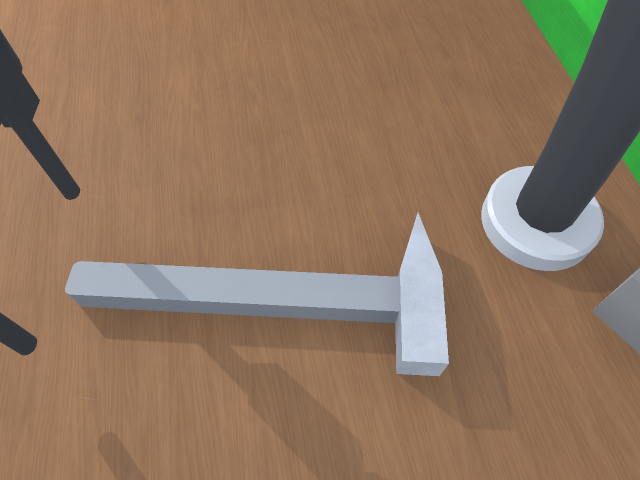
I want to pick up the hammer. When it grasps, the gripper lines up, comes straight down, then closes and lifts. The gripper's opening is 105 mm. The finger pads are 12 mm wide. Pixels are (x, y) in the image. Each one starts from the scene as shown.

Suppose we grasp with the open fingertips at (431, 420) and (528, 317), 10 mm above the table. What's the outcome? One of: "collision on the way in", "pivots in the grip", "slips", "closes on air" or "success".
closes on air

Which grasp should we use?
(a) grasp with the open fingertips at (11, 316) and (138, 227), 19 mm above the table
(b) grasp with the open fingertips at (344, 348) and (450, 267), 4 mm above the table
(b)

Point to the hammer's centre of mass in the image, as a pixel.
(396, 302)

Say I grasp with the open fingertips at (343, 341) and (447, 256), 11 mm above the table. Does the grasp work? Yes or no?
Yes
